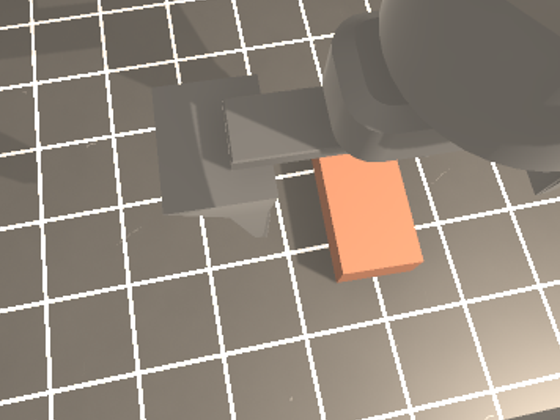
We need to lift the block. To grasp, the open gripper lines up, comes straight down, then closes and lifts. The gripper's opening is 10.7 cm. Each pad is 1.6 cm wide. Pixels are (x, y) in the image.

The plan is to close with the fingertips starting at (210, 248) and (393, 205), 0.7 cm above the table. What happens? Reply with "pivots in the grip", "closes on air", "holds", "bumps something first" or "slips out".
bumps something first
